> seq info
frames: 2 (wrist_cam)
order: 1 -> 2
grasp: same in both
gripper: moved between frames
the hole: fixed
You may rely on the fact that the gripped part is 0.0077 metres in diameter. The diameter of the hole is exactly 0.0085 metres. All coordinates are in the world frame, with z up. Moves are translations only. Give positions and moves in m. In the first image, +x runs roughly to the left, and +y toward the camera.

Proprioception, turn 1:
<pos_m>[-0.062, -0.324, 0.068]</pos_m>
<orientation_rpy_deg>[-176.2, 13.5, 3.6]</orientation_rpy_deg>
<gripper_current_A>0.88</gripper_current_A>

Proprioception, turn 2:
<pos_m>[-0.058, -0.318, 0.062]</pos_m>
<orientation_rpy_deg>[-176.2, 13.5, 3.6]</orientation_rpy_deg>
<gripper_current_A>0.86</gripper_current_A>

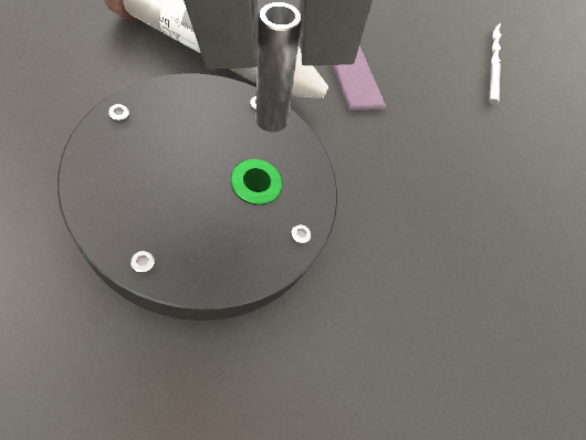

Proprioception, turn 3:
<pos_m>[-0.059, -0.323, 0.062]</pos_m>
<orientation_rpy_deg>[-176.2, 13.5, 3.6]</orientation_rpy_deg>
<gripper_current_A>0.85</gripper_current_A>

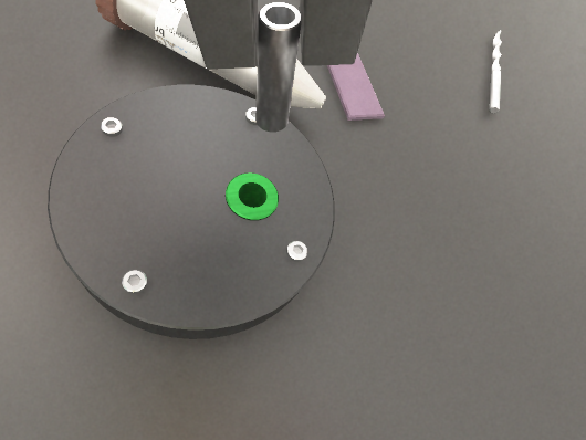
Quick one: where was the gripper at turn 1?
[-0.062, -0.324, 0.068]
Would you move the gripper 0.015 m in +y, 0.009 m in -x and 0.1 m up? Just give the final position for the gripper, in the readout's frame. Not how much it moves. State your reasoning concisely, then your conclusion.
Now at [-0.059, -0.323, 0.062]
Move by [-0.009, 0.015, 0.100]
x: -0.059 - 0.009 = -0.068
y: -0.323 + 0.015 = -0.308
z: 0.062 + 0.100 = 0.162
=> [-0.068, -0.308, 0.162]
